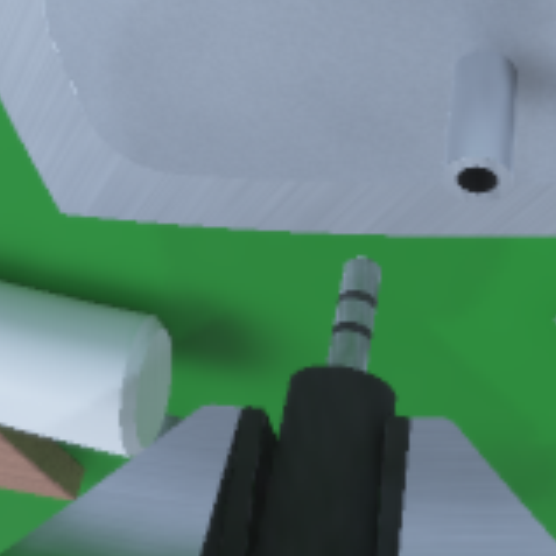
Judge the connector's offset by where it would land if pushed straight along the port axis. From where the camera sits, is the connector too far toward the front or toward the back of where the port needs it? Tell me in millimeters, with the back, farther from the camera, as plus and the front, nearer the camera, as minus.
+3.3 mm
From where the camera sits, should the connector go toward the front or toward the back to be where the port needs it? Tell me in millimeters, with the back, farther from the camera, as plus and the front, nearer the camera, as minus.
-3.3 mm
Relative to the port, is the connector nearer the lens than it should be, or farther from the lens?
Farther
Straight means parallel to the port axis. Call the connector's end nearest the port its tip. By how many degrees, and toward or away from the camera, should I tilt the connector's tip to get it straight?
2 degrees, toward the camera.
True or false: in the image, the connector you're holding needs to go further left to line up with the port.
False
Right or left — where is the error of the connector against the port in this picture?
Left
